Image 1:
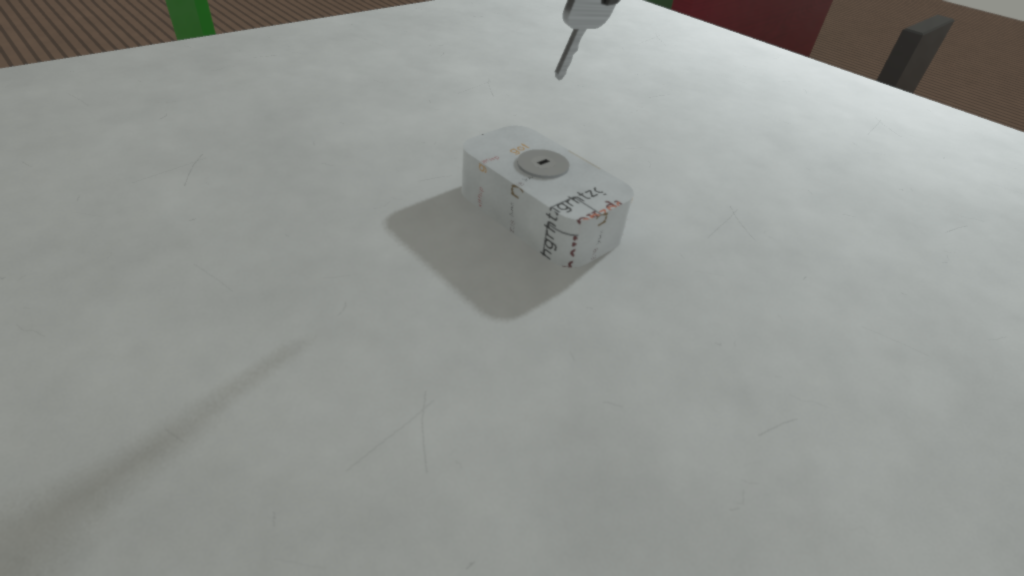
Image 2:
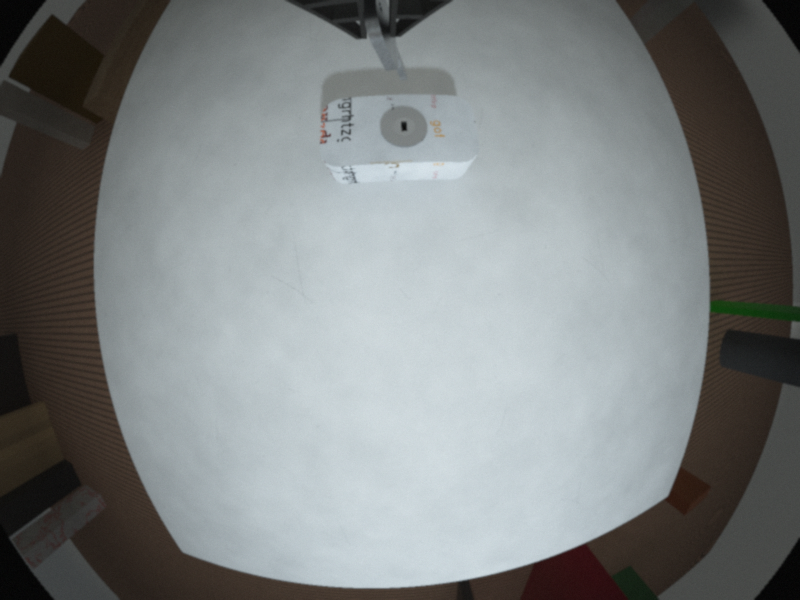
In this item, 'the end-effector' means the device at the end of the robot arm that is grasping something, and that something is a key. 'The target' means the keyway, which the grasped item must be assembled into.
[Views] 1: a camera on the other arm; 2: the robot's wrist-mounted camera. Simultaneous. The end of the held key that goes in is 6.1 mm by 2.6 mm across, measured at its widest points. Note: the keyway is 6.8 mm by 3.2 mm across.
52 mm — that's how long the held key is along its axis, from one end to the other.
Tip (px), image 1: (558, 78)
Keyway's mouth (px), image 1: (543, 162)
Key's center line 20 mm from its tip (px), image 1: (577, 36)
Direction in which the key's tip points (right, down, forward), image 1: [-0.35, 0.65, 0.68]
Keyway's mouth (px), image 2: (404, 126)
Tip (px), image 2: (404, 78)
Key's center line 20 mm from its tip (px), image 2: (394, 53)
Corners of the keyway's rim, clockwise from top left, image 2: (400, 121), (406, 121), (407, 131), (401, 131)
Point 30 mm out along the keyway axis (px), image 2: (407, 94)
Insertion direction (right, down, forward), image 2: [-0.05, -0.04, 1.00]
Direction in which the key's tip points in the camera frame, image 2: [0.18, -0.21, 0.96]
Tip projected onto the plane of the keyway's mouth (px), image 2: (400, 126)
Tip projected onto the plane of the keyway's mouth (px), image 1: (546, 163)
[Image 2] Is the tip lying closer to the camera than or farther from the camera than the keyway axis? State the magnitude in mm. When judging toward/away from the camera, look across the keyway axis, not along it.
1 mm closer
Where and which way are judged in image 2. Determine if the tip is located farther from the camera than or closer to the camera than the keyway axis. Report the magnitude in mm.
1 mm closer
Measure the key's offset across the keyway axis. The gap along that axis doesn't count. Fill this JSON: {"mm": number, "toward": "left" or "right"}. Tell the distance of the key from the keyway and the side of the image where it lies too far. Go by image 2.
{"mm": 2, "toward": "left"}
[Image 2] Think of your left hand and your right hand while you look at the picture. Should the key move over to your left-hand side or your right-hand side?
It should move over to the right-hand side.
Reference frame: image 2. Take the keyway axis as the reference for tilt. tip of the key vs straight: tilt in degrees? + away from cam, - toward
+10.7°
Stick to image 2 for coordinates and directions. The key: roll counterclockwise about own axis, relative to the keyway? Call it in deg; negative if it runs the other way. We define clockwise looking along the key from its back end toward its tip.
0.8
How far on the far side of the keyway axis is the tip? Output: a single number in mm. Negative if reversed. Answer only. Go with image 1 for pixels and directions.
-1
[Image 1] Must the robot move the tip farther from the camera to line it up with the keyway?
Yes
